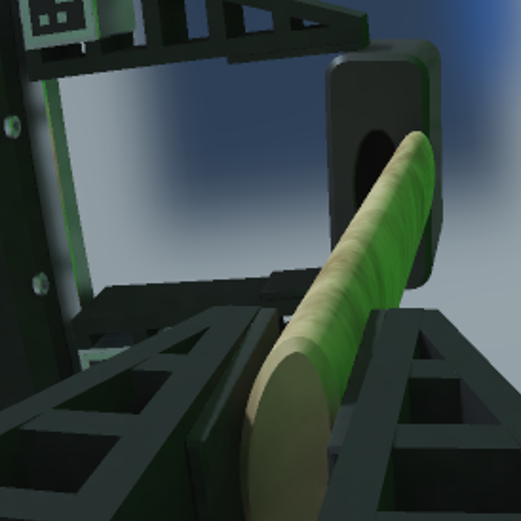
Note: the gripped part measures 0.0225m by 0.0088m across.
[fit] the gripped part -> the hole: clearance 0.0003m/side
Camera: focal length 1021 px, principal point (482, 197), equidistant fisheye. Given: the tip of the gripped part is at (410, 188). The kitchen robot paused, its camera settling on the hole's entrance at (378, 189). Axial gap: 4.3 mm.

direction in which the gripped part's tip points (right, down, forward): [0.02, -0.21, 0.98]
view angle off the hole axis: 15 degrees
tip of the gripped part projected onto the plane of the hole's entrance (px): (412, 183)

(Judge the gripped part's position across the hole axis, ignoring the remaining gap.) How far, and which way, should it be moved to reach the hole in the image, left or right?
6.7 mm left

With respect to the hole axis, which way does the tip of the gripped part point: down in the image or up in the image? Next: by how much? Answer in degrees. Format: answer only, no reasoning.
down, 1 degree

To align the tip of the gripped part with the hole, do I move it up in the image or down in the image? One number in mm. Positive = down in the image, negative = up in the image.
1.1

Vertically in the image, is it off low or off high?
High

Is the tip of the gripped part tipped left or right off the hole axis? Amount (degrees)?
0 degrees

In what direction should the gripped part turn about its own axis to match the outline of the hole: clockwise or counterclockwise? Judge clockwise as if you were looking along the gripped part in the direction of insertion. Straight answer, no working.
counterclockwise

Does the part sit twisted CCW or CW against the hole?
It sits twisted 9° CW.

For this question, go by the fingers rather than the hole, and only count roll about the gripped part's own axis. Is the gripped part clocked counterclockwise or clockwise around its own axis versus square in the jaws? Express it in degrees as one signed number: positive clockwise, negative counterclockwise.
9
